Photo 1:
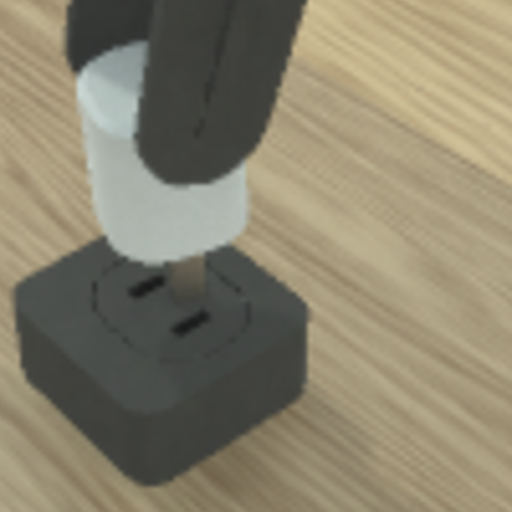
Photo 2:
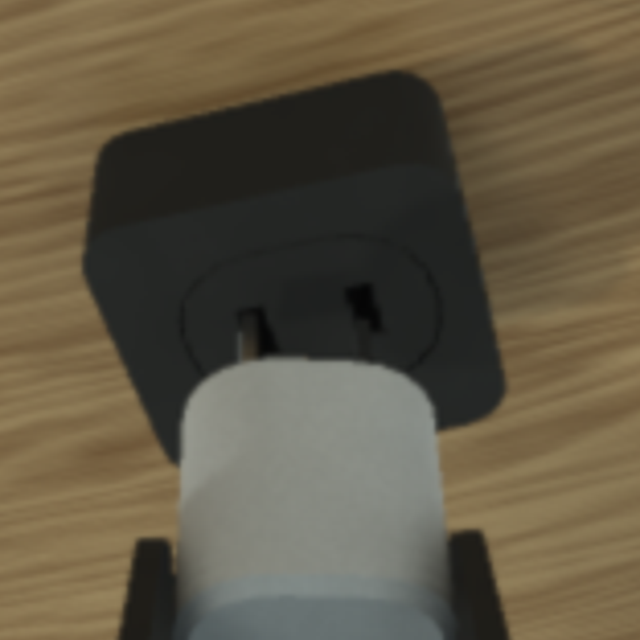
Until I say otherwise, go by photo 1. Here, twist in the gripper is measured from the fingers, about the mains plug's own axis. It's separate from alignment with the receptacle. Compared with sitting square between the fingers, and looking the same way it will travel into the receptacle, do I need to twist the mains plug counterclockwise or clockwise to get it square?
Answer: counterclockwise
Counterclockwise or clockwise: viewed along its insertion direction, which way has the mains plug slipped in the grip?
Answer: It has slipped clockwise in the grip.
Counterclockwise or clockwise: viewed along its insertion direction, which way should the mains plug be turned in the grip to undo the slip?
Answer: It should be turned counterclockwise in the grip.
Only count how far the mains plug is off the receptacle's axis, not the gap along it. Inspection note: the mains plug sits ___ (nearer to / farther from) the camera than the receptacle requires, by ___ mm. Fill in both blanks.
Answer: Farther from, 1.9 mm
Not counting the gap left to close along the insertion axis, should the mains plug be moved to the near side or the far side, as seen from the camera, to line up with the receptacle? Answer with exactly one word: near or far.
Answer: near
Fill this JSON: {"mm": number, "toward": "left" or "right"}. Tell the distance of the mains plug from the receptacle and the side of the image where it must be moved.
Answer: {"mm": 1.7, "toward": "left"}
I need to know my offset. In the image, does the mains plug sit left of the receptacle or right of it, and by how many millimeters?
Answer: Right of it, 1.7 mm
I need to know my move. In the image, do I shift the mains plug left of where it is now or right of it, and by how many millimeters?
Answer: Left of it, 1.7 mm
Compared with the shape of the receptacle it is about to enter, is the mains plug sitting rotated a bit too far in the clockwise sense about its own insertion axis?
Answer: Yes
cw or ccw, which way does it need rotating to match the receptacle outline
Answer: ccw
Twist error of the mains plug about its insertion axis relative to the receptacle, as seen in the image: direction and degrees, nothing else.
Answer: clockwise 19°
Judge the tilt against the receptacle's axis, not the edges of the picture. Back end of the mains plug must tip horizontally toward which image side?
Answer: Right
